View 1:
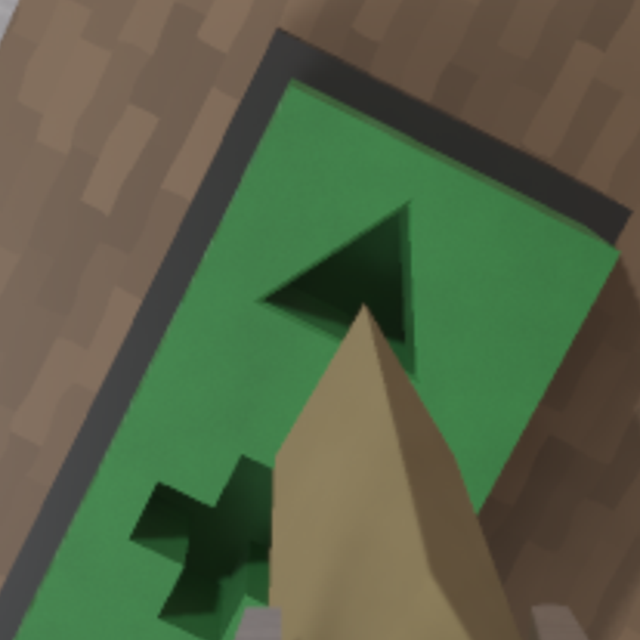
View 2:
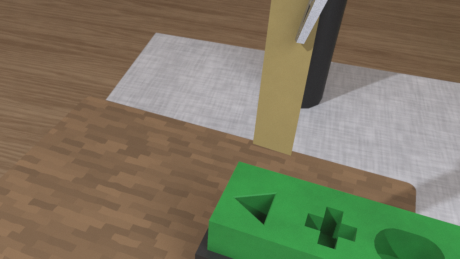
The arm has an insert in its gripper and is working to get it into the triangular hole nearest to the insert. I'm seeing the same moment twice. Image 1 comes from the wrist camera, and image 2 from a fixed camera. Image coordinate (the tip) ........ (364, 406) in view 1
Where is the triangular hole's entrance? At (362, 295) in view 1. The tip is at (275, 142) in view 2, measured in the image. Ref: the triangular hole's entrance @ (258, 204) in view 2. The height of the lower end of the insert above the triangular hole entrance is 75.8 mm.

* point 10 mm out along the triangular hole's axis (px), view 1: (364, 304)
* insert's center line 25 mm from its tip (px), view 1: (372, 447)
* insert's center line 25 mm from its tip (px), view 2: (279, 117)
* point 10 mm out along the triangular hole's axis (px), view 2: (259, 196)
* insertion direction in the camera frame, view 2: [-0.07, 0.77, 0.64]
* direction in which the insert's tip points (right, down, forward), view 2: [-0.07, 0.77, 0.64]
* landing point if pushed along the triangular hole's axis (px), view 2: (264, 206)
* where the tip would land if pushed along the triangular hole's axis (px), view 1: (348, 319)
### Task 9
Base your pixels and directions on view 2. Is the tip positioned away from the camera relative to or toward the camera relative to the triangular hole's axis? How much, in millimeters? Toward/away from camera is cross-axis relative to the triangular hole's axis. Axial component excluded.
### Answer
1 mm toward
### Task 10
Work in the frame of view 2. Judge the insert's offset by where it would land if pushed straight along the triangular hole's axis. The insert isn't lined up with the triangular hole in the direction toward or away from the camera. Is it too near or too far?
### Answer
Too near
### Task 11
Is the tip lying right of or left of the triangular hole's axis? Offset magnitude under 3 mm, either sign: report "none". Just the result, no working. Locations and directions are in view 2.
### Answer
right
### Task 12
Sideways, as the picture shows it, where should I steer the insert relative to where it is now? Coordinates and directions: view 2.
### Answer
Further left
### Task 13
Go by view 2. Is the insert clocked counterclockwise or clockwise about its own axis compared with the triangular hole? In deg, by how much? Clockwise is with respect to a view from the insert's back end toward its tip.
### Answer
27 degrees counterclockwise
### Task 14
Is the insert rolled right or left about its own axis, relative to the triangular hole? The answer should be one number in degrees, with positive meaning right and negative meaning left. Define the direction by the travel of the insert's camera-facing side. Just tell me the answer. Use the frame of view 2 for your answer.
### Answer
27
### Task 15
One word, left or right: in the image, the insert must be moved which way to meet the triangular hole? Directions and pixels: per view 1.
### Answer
right
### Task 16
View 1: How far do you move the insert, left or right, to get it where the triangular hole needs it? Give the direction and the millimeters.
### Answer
3 mm right
